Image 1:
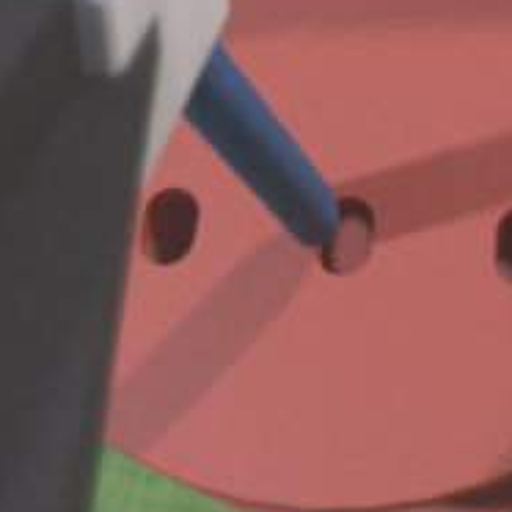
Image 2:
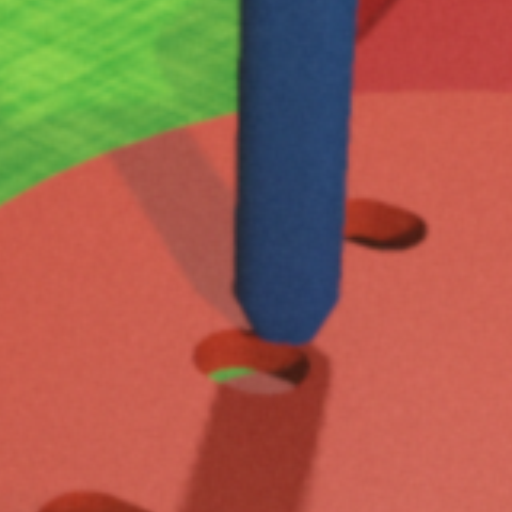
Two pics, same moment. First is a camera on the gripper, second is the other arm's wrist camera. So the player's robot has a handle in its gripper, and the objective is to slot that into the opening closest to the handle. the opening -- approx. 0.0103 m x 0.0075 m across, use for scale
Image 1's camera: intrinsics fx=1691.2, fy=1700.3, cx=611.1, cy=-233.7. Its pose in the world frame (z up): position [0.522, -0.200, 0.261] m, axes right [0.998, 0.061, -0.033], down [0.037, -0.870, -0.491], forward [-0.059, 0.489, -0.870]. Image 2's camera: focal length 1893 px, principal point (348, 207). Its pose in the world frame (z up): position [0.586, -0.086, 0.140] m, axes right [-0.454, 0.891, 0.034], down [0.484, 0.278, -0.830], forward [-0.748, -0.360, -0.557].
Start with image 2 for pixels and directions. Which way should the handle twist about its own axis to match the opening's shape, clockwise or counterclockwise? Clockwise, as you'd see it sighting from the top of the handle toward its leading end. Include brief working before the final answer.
Across its leading end, its midline runs from (253, 327) to (316, 334)
Matched to the opening, that would run from (257, 321) to (313, 340)
So it's rolled about 21° counterclockwise
So: Clockwise

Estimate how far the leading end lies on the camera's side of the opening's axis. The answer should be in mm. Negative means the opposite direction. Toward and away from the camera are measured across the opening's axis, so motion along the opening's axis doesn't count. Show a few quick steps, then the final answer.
Image 2: leading end at (284, 330), opening at (251, 360)
Image 1: leading end at (319, 220), opening at (344, 235)
Let g be the gap along the axis, d the offset away from image 2's camera, and s the offset to the right in image 2
s ≈ 2.8 mm
In image 2 it looks 2.5 mm out along the axis: 0.78 g + 0.62 d - 0.01 s = 2.5
In image 1 it looks -1.6 mm across the axis (right is positive): -0.98 d + 0.21 s = -1.6
Solving: g = 1.5 mm, d = 2.2 mm
So: -2.2

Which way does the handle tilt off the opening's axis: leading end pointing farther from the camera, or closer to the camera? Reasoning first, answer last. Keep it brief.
Leading end at (284, 330)
20 mm back along its center line: (293, 126)
If it were straight, that would be at (288, 130)
The difference has a component of 4.2 px farther from the camera
At about 6.59 px/mm, that's 4.2 / 6.59 = 0.6 mm
Its top leans asin(0.6 / 20) = 2° that way, so its leading end points closer to the camera
So: Closer

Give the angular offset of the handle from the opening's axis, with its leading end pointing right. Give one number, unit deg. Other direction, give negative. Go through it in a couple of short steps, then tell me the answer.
Leading end at (284, 330)
20 mm back along its center line: (293, 126)
If it were straight, that would be at (288, 130)
The difference has a component of 4.4 px right
At about 12.59 px/mm, that's 4.4 / 12.59 = 0.3 mm
Its top leans asin(0.3 / 20) = 1° that way, so its leading end points left
So: -1

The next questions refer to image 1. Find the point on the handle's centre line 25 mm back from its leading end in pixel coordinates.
(272, 165)

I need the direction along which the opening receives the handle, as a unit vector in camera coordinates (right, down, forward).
[0.03, 0.49, 0.87]

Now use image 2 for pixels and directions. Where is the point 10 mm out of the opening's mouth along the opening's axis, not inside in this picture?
(251, 264)

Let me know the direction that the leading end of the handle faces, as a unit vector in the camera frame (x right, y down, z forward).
[-0.05, 0.85, 0.53]

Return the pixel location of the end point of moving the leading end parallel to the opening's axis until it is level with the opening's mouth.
(284, 344)

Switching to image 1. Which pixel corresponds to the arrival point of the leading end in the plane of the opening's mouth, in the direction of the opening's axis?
(321, 223)
